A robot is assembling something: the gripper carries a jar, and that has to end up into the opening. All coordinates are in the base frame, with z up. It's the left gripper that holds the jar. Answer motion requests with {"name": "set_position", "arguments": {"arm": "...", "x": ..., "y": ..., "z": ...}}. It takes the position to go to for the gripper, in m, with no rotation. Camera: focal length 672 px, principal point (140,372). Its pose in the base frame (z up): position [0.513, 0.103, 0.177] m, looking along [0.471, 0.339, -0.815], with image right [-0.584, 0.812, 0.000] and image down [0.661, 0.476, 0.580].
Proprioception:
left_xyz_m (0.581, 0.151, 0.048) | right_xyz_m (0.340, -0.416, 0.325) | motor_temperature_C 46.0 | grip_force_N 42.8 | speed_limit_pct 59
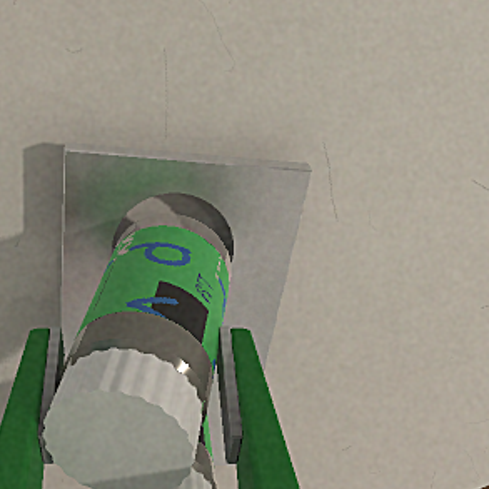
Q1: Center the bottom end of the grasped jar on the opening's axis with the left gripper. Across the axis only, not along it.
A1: {"name": "set_position", "arguments": {"arm": "left", "x": 0.579, "y": 0.150, "z": 0.048}}
